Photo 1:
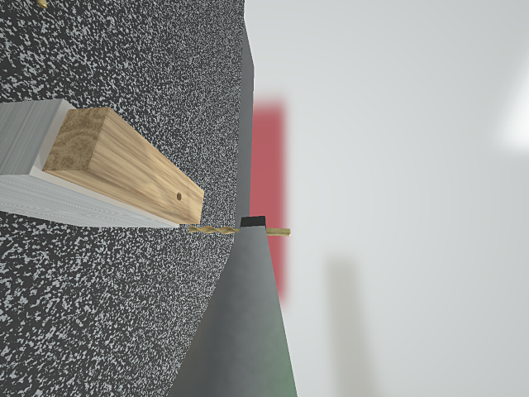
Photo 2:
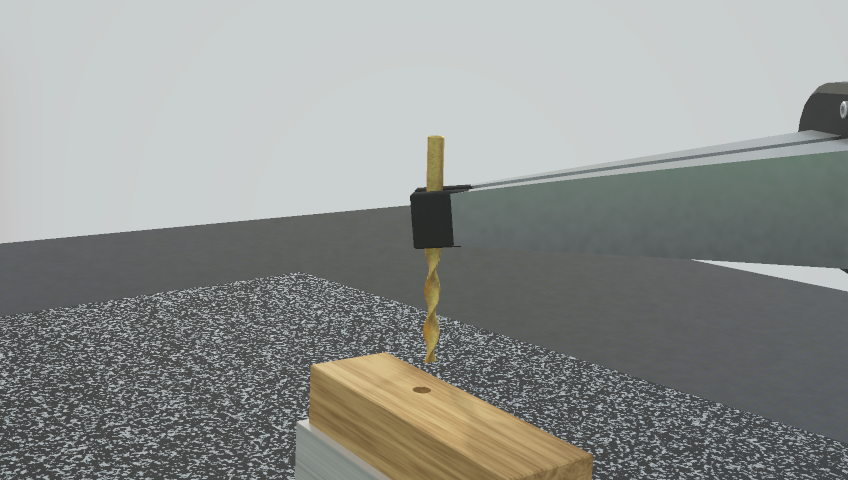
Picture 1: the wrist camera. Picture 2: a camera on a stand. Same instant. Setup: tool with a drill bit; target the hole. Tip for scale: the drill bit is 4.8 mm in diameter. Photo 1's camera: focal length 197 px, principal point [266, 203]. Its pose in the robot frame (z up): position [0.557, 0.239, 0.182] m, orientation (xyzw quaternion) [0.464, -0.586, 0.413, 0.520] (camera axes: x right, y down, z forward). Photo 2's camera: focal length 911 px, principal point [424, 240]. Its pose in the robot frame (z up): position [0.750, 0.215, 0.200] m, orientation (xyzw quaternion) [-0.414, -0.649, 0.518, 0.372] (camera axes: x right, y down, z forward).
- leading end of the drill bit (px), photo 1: [189, 229]
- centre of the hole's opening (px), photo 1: [179, 196]
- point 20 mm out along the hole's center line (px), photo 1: [211, 196]
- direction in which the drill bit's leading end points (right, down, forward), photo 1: [-1.00, -0.02, 0.06]
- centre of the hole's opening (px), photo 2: [421, 390]
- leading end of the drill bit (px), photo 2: [430, 361]
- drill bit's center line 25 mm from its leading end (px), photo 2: [432, 276]
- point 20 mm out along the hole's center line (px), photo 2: [425, 317]
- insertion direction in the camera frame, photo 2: [-0.05, 0.98, 0.19]
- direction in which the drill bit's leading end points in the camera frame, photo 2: [-0.02, 0.99, 0.13]
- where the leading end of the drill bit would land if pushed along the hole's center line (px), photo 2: [430, 361]
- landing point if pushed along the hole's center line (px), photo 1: [189, 229]
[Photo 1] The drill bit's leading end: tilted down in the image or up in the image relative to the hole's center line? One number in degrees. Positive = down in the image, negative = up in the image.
-1
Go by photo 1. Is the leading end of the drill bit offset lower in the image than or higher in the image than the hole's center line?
lower
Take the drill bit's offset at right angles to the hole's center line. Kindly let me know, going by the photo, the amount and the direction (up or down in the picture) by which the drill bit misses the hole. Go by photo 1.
Down, 20.1 mm
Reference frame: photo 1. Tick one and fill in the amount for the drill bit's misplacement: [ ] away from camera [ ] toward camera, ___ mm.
Away from camera, 13.0 mm
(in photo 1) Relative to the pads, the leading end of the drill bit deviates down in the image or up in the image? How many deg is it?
3 deg up
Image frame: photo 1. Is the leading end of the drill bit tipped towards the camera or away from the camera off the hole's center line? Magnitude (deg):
3 deg towards
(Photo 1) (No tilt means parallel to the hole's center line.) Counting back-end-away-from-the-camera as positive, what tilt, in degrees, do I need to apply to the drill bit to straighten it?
-3 degrees
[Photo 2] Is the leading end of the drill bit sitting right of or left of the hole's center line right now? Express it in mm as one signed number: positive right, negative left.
1.9
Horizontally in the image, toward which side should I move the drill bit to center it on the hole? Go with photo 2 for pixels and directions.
The left.
